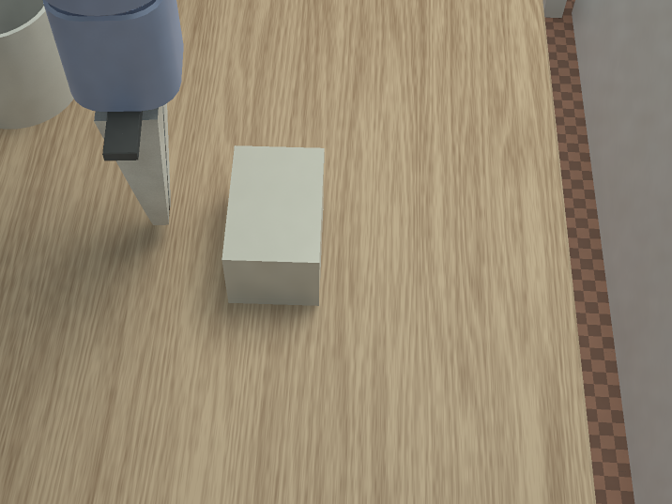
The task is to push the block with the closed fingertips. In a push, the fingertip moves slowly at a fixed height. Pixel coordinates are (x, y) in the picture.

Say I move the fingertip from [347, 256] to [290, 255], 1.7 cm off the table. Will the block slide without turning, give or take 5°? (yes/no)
no
